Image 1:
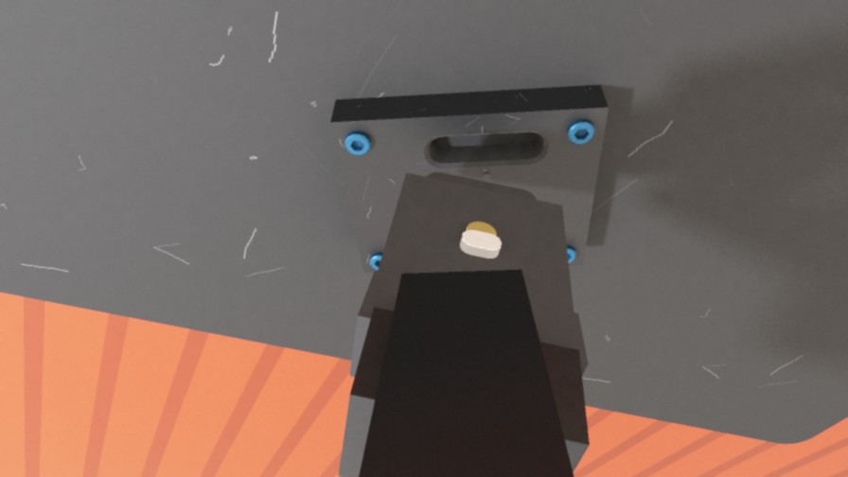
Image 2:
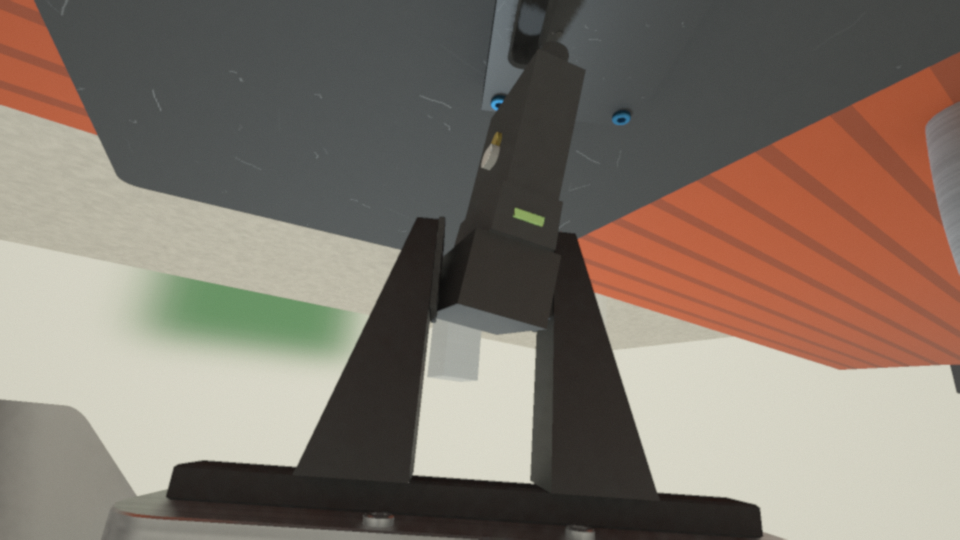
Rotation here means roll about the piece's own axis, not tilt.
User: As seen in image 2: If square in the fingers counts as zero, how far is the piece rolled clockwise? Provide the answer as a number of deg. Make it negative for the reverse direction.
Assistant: +13
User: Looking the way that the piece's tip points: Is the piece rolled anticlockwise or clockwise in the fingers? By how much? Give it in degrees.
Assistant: Clockwise, 13 deg
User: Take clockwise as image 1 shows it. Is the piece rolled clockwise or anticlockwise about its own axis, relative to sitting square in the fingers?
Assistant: Clockwise
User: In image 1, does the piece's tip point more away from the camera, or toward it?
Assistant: Away
